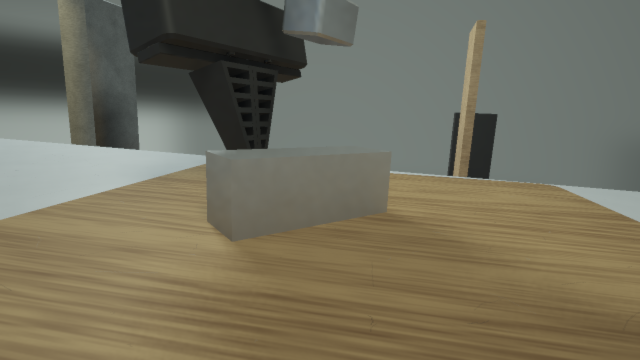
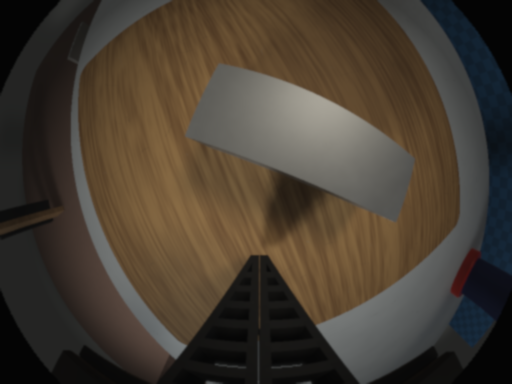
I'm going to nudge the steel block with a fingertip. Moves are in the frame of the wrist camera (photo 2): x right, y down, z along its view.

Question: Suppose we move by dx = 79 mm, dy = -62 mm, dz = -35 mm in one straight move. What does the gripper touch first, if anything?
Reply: The steel block

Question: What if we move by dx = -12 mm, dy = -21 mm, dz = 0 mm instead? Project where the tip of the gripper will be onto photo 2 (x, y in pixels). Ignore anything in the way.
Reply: [235, 228]

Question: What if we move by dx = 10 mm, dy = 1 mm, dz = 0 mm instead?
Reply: [276, 265]

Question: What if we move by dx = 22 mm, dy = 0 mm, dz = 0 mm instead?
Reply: [298, 263]
